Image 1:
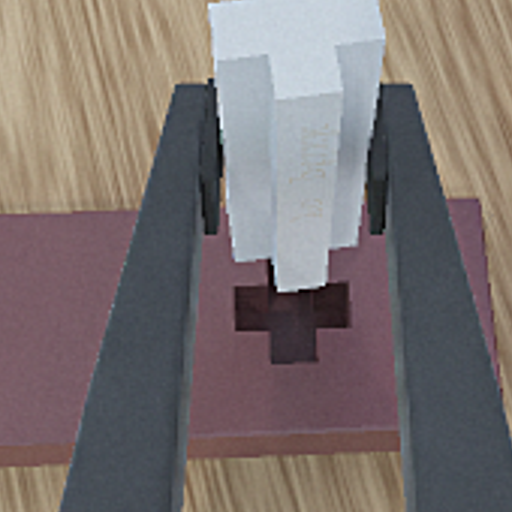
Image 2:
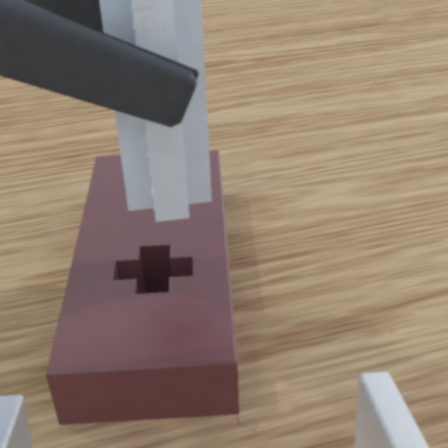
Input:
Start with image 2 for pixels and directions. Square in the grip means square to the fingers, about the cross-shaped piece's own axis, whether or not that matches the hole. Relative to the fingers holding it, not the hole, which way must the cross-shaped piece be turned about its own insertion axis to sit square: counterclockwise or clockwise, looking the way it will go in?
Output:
Clockwise

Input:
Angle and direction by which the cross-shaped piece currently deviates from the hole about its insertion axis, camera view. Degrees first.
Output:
6.4° counterclockwise

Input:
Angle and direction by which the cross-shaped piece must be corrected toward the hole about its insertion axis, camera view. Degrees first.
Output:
6.4° clockwise

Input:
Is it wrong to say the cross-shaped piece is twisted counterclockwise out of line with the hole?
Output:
No

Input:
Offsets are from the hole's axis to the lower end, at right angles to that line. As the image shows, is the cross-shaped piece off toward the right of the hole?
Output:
Yes

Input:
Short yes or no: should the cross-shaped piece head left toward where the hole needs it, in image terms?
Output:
Yes
